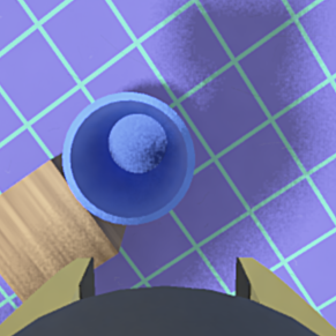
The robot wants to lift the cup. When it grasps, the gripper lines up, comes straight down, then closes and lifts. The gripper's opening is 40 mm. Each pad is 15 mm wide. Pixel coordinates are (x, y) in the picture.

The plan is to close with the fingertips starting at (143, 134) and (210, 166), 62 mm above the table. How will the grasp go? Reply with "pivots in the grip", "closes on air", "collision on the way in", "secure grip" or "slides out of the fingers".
secure grip
